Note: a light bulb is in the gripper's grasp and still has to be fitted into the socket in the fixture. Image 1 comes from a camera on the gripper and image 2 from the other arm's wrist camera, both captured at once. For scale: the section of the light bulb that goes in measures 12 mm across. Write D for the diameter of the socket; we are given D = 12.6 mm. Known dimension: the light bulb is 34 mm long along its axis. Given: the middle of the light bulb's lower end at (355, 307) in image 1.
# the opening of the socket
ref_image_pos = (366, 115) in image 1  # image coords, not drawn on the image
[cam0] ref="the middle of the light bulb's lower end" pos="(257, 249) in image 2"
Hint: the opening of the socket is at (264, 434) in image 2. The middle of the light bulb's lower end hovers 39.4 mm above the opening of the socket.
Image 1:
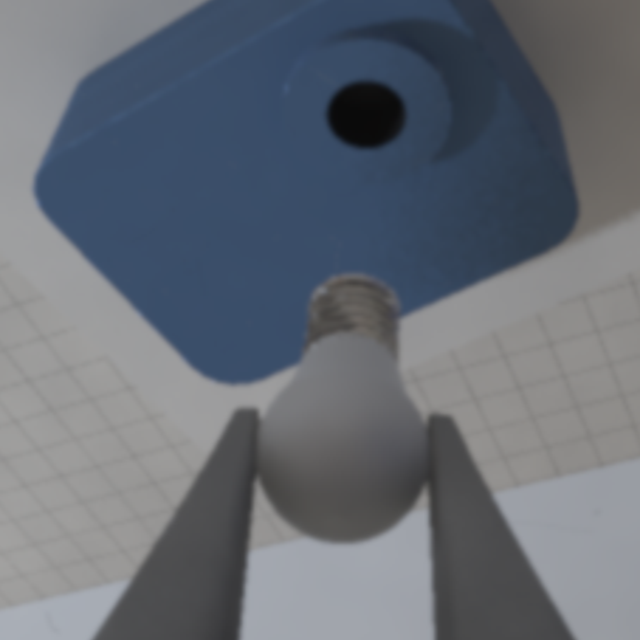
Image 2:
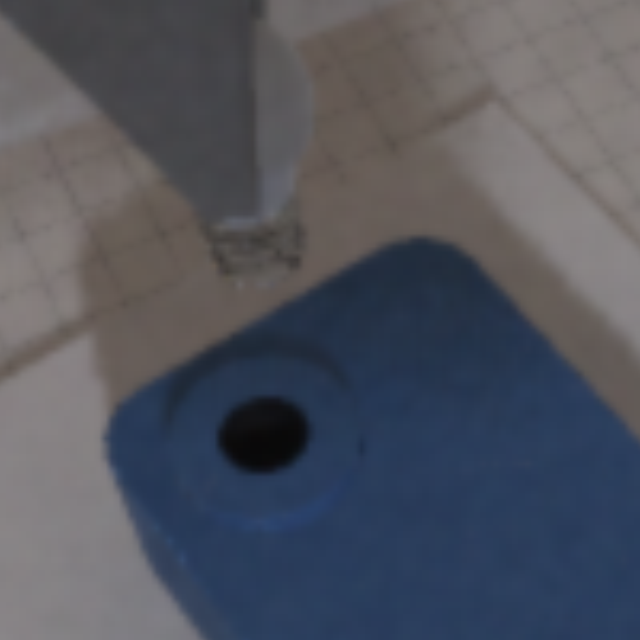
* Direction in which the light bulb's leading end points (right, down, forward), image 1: [0.08, -0.59, 0.81]
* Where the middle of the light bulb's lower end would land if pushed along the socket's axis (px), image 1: (362, 142)
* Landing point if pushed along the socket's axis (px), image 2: (300, 435)
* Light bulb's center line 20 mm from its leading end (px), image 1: (345, 422)
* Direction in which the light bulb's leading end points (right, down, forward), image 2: [0.03, 0.44, 0.90]
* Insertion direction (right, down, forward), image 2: [0.03, 0.46, 0.88]
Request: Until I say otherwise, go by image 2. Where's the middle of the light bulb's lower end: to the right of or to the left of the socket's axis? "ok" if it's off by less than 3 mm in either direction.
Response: Right
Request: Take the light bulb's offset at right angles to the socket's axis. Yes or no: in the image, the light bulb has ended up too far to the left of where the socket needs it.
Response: No
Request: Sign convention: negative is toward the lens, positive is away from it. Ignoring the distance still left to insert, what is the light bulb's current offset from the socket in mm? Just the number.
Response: -1.5
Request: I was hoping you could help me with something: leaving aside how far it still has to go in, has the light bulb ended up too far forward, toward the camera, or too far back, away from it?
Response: forward
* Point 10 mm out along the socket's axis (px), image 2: (253, 392)
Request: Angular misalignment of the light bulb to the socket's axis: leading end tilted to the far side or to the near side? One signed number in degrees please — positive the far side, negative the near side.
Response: 1.6
